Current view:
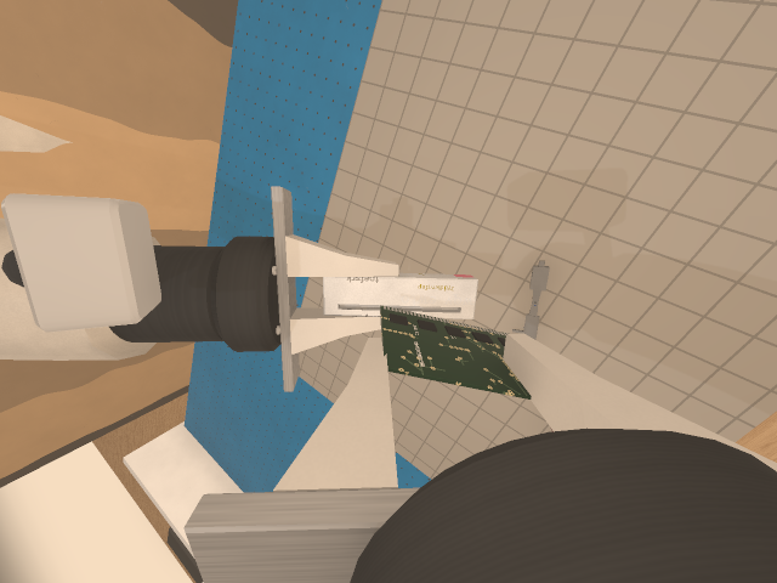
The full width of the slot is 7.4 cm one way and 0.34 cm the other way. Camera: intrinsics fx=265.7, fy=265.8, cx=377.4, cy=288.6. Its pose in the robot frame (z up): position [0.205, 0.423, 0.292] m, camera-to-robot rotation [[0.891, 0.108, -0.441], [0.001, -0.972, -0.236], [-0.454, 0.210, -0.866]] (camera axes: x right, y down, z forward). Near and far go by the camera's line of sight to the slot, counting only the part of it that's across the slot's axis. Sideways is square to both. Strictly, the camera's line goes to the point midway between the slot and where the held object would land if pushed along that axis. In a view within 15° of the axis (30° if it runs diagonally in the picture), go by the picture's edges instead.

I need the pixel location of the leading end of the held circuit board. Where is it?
(446, 321)
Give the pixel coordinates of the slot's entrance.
(399, 308)
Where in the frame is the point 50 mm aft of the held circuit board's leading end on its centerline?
(483, 386)
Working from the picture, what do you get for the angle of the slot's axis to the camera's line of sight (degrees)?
18°
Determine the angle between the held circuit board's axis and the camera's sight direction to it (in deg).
31°
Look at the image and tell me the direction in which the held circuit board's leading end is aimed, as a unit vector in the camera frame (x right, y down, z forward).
[-0.02, -0.35, 0.94]
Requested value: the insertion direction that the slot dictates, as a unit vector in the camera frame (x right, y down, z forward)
[0.01, -0.24, 0.97]
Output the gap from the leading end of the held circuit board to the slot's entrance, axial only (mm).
20 mm
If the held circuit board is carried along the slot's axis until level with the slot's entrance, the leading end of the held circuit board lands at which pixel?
(438, 309)
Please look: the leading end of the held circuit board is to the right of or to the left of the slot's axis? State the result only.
right
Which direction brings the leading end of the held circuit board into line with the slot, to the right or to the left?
left
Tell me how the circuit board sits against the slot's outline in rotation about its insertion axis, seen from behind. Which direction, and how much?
Clockwise, 12 degrees
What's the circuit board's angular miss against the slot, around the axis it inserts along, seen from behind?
12 degrees clockwise
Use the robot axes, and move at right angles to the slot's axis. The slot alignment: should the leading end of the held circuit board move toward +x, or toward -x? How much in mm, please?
-x, 21 mm
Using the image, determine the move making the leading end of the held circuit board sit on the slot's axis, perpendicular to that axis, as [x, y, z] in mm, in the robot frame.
[-21.0, 0.3, 10.4]
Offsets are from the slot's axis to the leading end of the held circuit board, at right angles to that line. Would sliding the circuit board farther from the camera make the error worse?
Yes
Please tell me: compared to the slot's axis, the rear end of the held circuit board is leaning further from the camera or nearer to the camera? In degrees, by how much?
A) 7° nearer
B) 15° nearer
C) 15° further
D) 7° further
D
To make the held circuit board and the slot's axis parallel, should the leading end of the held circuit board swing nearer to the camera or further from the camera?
further
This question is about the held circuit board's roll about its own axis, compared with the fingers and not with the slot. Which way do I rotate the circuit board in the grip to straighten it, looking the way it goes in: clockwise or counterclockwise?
counterclockwise
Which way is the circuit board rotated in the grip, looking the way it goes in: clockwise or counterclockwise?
clockwise
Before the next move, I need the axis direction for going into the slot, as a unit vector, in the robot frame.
[-0.44, 0.00, -0.90]
